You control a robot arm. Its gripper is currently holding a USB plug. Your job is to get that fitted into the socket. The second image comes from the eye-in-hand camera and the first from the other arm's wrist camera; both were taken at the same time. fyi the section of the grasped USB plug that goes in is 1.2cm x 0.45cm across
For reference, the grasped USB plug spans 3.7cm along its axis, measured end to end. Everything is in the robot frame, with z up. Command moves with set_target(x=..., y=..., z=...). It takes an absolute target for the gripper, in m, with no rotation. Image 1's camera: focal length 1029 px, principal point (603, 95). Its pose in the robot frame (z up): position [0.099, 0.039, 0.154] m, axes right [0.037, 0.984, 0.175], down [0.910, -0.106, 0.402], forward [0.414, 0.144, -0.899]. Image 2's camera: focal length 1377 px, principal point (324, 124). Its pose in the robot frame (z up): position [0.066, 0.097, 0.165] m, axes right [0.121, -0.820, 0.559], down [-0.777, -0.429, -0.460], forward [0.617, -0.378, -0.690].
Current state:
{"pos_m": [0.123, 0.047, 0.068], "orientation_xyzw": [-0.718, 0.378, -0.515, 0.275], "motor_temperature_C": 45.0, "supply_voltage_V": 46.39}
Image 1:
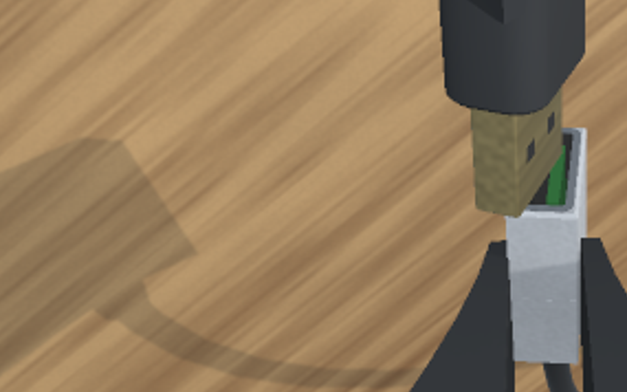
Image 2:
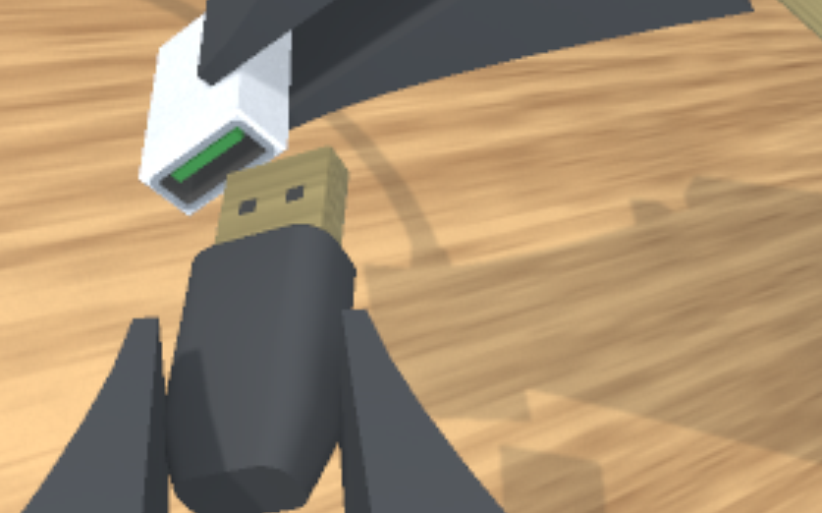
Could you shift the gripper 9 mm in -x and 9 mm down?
set_target(x=0.114, y=0.047, z=0.059)

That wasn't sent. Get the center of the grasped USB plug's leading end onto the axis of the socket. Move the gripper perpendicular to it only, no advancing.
set_target(x=0.121, y=0.051, z=0.059)
